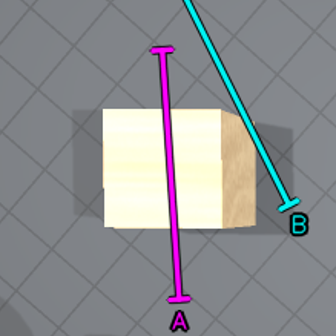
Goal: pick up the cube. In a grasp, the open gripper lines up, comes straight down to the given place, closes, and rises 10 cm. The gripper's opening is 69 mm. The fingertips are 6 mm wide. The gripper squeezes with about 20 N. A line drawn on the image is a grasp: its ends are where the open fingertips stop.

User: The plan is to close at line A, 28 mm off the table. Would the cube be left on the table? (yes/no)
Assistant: no
